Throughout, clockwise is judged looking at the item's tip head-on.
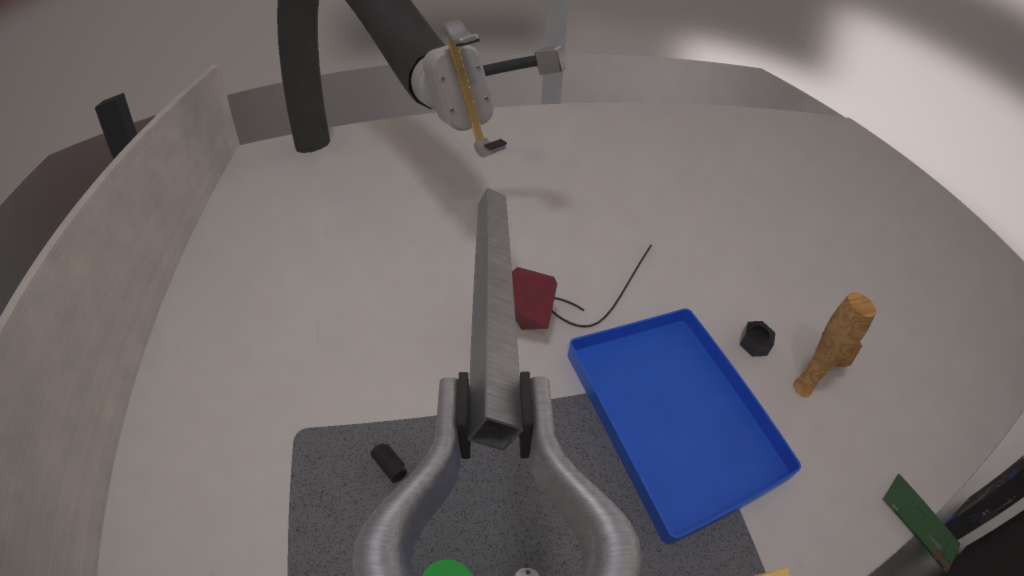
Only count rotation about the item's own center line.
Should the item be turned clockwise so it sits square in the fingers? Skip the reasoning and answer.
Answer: yes
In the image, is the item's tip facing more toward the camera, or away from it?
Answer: away
